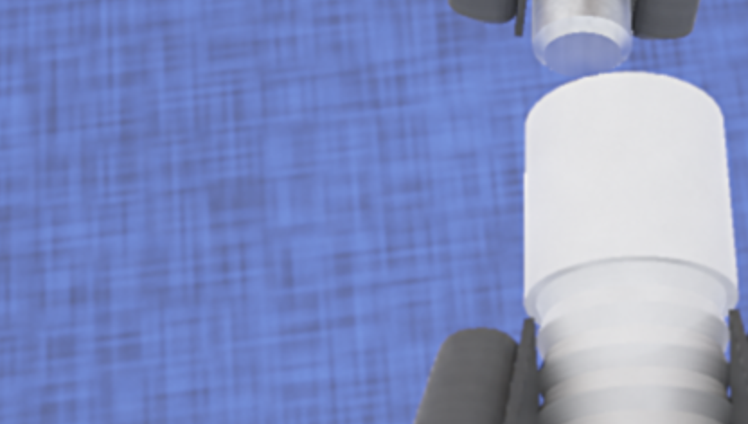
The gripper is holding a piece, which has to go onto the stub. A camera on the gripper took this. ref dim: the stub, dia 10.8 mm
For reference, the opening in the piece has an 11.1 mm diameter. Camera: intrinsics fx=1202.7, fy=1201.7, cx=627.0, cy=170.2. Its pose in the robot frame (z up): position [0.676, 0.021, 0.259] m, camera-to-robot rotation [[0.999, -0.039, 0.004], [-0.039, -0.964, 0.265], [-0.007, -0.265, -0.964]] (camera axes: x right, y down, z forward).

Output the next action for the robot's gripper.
Move the piece 4 mm to the left. Then push it straight on.
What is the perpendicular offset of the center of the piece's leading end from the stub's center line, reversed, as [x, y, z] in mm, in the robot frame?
[-4.2, 0.0, 0.0]
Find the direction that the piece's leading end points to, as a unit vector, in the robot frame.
[0.00, 0.97, -0.26]
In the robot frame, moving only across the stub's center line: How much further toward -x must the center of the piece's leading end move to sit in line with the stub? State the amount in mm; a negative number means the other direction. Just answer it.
4
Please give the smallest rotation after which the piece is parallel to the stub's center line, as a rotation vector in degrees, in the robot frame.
[0, 0, 0]
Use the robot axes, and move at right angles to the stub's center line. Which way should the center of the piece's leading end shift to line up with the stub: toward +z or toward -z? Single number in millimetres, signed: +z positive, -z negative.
0
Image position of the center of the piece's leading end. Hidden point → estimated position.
[624, 126]
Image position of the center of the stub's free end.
[582, 55]
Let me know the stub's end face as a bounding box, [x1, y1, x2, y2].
[543, 31, 621, 77]
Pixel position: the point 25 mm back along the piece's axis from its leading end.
[633, 351]
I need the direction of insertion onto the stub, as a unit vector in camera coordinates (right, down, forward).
[-0.04, -0.86, 0.50]
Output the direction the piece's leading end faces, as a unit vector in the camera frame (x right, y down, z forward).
[-0.04, -0.86, 0.50]
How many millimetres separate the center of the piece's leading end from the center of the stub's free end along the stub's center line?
9 mm
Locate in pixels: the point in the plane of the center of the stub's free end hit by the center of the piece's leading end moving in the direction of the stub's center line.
[621, 54]
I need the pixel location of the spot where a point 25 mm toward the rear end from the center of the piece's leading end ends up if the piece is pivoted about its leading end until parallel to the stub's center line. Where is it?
[633, 351]
